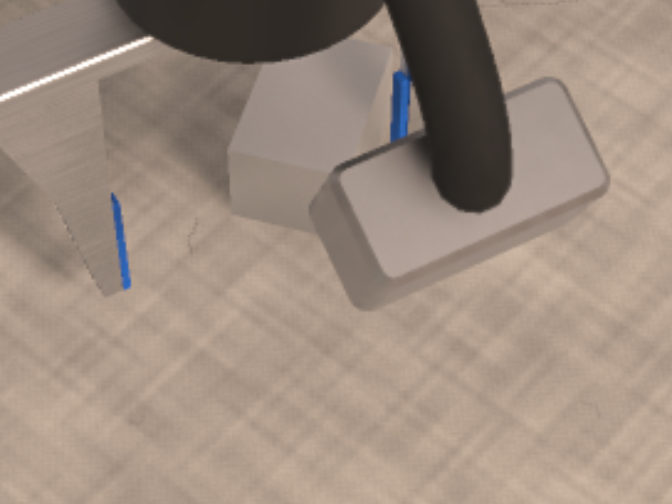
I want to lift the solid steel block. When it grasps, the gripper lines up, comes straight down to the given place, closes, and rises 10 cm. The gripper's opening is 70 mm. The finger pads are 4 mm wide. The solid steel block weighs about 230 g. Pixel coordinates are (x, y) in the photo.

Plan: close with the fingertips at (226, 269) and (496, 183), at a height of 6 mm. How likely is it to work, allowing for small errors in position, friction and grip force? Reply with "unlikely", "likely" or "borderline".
unlikely
